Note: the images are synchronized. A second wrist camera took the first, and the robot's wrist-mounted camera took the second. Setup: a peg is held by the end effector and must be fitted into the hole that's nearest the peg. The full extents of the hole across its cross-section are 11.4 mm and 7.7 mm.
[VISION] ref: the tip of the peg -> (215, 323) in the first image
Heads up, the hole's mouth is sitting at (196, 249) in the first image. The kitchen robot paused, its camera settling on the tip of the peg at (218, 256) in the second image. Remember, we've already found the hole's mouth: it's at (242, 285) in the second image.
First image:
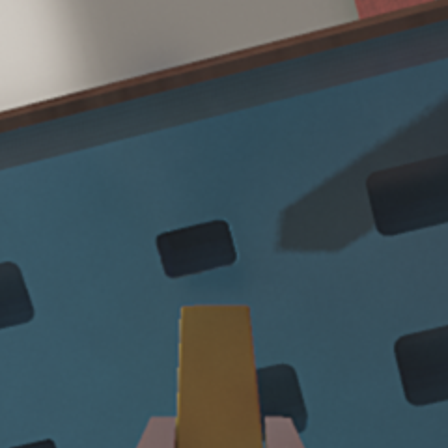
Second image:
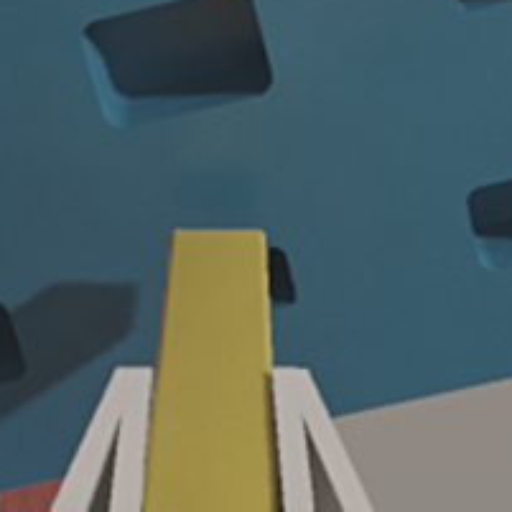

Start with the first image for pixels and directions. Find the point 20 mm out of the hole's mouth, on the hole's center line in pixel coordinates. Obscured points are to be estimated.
(193, 315)
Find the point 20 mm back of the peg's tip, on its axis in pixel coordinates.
(218, 413)
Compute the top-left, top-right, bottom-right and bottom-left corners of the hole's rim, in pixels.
(154, 235), (226, 217), (239, 262), (167, 280)
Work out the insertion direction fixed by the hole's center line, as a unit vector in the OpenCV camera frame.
[0.01, -0.25, 0.97]
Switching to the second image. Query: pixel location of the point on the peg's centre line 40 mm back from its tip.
(210, 506)
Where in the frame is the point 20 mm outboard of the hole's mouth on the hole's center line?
(247, 395)
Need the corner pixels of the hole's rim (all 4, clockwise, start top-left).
(185, 267), (282, 245), (298, 303), (202, 325)
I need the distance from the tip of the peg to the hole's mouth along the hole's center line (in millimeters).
7.7 mm
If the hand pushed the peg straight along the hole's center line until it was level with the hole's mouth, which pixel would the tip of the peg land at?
(217, 221)
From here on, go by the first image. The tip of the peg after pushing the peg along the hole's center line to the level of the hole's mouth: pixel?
(215, 297)
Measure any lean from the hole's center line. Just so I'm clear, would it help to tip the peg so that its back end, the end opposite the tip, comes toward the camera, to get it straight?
Yes
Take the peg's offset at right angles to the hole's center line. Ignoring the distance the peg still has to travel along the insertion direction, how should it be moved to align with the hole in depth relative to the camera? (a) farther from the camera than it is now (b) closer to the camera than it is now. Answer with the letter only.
b
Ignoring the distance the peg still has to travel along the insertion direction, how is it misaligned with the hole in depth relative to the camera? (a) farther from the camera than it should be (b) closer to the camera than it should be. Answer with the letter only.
a
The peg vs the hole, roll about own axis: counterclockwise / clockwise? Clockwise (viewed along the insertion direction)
clockwise
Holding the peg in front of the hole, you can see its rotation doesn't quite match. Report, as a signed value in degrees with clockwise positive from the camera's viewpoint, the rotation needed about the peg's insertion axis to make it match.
-15 degrees
